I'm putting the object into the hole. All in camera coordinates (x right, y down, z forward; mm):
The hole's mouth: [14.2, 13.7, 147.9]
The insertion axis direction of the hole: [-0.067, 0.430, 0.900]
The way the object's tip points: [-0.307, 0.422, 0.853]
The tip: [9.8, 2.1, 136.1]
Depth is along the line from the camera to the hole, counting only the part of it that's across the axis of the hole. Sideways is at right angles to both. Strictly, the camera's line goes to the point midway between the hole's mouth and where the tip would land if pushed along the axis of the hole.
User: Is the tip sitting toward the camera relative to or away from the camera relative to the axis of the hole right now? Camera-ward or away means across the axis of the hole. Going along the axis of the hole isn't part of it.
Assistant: Away
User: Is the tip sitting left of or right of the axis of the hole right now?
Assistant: Left
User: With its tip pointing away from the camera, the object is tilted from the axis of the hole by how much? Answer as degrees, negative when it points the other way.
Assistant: -6
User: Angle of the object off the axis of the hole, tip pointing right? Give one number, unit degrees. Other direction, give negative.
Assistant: -13
